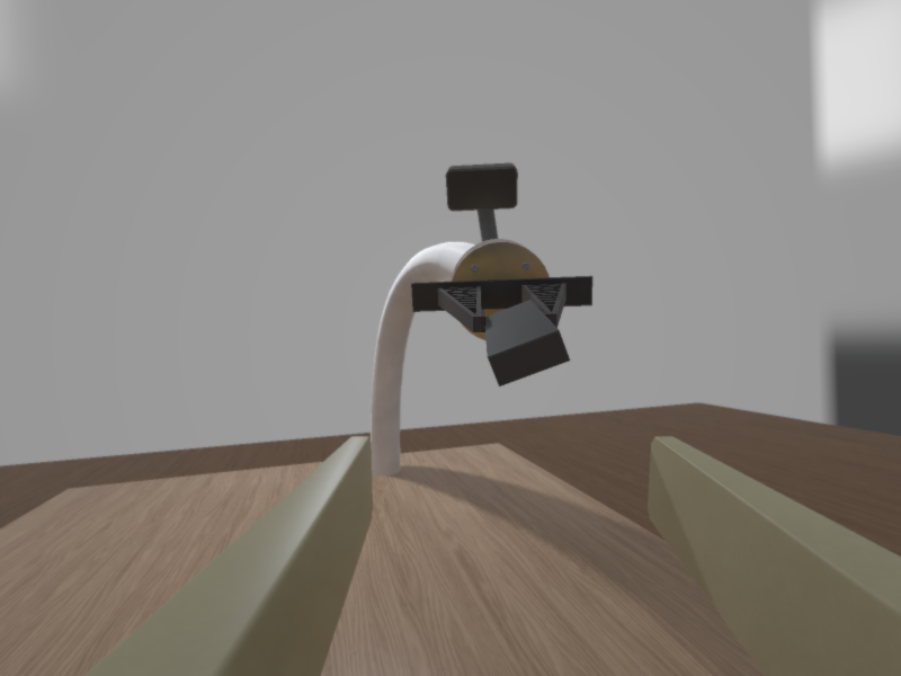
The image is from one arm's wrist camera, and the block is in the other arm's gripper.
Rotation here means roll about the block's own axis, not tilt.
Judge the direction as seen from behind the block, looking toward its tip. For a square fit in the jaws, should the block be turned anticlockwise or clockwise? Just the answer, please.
anticlockwise

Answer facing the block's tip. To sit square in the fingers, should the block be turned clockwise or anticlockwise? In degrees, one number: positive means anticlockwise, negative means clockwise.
-20

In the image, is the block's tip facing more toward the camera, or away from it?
toward
